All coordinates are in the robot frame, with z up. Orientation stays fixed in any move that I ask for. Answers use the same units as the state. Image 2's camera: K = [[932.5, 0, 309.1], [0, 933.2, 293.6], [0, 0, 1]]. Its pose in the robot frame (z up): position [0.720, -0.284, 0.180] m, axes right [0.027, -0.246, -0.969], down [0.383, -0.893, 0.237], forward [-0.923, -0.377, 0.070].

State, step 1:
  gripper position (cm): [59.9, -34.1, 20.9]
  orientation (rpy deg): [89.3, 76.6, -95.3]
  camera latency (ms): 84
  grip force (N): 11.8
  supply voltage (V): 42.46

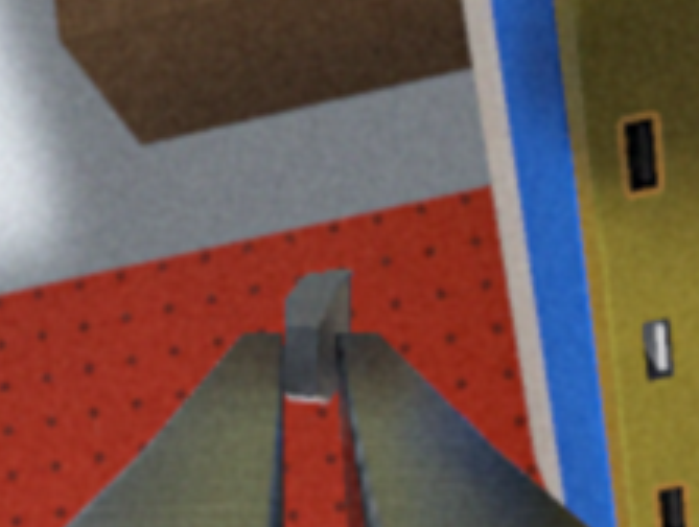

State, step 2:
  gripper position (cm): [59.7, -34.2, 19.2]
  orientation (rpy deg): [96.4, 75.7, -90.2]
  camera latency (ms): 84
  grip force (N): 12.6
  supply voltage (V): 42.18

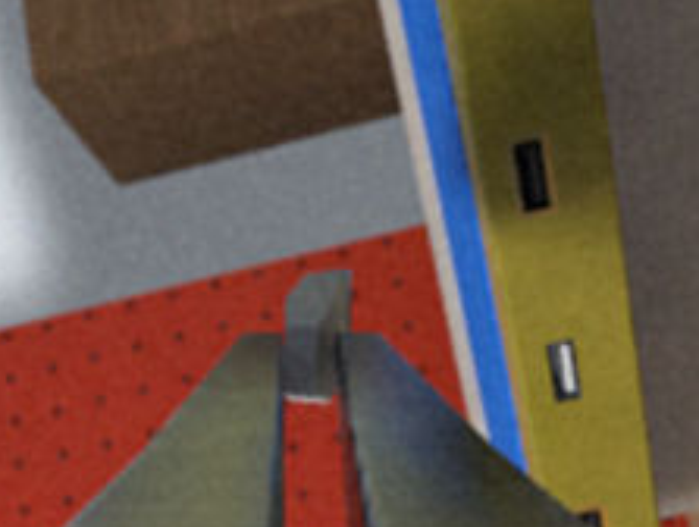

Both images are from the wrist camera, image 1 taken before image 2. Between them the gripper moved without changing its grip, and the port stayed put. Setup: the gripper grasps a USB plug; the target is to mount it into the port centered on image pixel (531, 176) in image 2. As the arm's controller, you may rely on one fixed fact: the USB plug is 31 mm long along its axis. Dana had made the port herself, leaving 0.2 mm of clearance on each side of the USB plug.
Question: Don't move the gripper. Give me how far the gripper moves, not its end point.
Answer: [0.0, 0.0, 0.0]

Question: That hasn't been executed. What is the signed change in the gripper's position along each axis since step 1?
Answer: [-0.2, -0.1, -1.7]
